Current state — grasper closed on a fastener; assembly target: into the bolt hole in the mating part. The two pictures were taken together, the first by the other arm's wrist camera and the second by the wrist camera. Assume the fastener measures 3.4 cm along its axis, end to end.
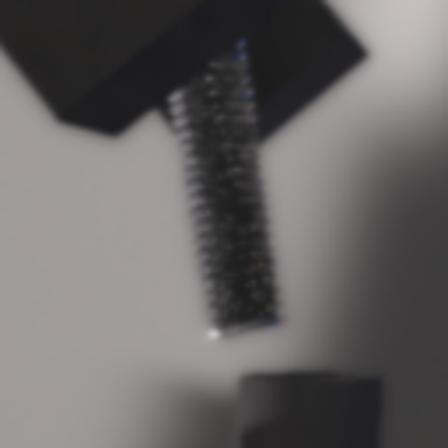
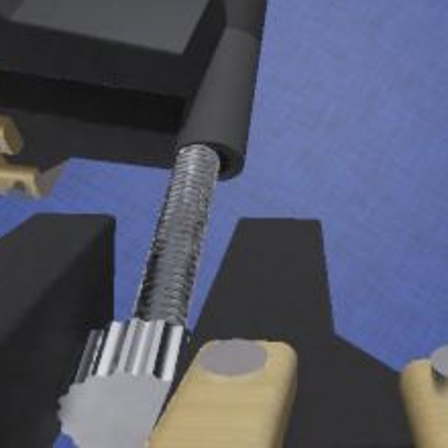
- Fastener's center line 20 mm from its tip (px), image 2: (166, 289)
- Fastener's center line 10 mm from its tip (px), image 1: (226, 191)
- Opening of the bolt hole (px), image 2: (208, 162)
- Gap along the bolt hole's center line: 2.8 mm
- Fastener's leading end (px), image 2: (198, 160)
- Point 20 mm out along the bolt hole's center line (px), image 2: (182, 306)
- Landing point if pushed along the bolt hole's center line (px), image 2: (201, 143)
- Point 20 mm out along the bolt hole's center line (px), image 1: (327, 88)
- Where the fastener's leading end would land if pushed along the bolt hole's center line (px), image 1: (245, 373)
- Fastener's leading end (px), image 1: (248, 332)
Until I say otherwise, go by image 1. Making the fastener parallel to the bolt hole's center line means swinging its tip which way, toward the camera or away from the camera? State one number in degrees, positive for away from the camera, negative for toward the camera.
4.8
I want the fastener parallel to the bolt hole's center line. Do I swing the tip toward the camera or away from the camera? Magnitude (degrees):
4.8 deg away
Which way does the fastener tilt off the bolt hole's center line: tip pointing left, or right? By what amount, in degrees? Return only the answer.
12.6 deg right
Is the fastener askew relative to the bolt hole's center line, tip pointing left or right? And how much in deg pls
12.6 deg right
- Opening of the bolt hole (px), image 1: (311, 374)
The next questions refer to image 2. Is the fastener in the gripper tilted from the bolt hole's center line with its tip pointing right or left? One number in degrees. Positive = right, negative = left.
1.7
